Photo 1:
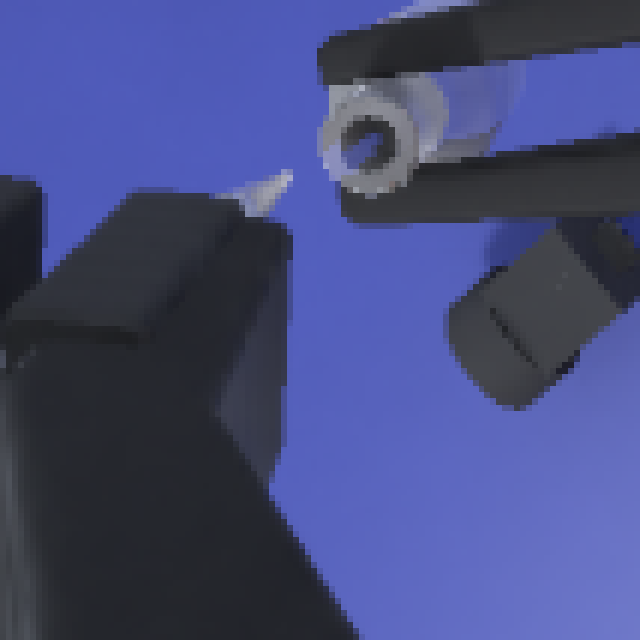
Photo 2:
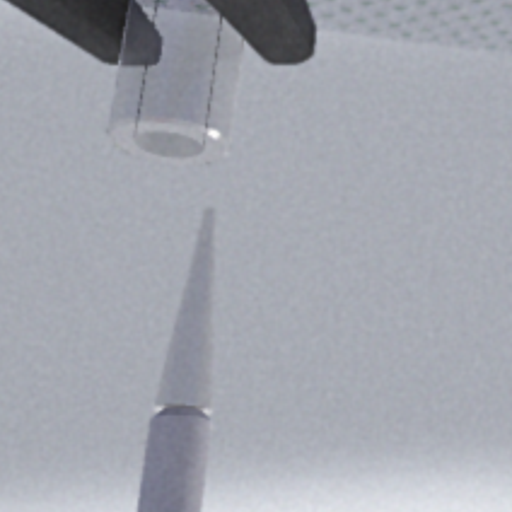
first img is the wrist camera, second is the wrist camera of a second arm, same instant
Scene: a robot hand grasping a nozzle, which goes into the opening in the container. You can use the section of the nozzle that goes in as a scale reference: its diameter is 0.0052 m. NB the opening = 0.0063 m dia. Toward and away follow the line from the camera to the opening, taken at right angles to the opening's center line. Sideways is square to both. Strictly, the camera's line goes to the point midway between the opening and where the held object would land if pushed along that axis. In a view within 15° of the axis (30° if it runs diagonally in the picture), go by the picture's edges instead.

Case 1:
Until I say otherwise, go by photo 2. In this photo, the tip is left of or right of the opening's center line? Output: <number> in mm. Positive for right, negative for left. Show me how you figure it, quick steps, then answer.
Tip at (210, 209), opening at (168, 144)
Gap along the axis ≈ 3.5 mm
Pushed straight in, it lands at (214, 177)
Its miss has a component of 50.0 px right
Scale that way ≈ 10.95 px/mm
Offset = 50.0 / 10.95 = 4.6 mm
=> +4.6

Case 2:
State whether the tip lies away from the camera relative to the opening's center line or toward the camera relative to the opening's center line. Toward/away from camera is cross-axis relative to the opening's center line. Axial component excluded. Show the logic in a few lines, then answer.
Photo 2: tip at (210, 209), opening at (168, 144)
Photo 1: tip at (287, 176), opening at (368, 145)
Let g be the gap along the axis, d the offset away from photo 2's camera, and s the offset to the right in photo 2
s ≈ 4.6 mm
In photo 2 it looks 5.8 mm out along the axis: 0.92 g + 0.38 d - 0.01 s = 5.8
In photo 1 it looks -3.4 mm across the axis (down is positive): -0.84 d + 0.54 s = -3.4
Solving: g = 3.5 mm, d = 7.0 mm
=> away
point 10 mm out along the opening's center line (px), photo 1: (349, 163)
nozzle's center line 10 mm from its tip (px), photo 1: (261, 196)
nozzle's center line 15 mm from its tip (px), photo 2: (190, 356)
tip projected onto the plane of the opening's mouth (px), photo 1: (295, 169)
